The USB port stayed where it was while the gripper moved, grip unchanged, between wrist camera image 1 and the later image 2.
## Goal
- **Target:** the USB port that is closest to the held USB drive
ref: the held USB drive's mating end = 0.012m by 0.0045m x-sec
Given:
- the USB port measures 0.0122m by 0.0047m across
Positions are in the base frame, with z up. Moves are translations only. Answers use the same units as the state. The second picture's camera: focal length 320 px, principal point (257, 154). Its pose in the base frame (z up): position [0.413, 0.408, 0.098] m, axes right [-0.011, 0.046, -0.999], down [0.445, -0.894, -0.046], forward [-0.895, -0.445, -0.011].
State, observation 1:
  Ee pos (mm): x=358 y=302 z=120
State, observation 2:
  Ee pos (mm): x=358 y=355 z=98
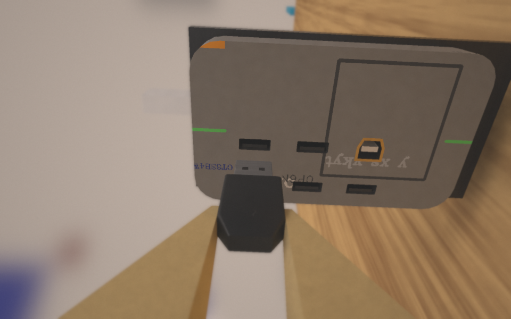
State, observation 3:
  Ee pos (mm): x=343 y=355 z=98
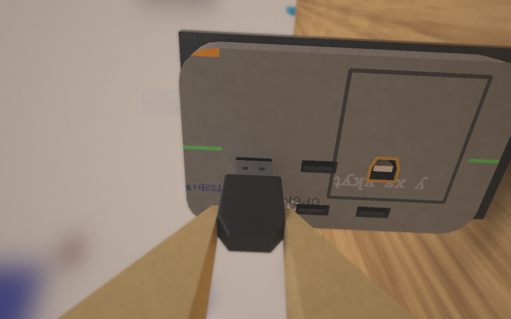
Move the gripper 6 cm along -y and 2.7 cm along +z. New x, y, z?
x=343 y=295 z=125

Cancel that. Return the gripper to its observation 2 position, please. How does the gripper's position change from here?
x=15 y=0 z=0
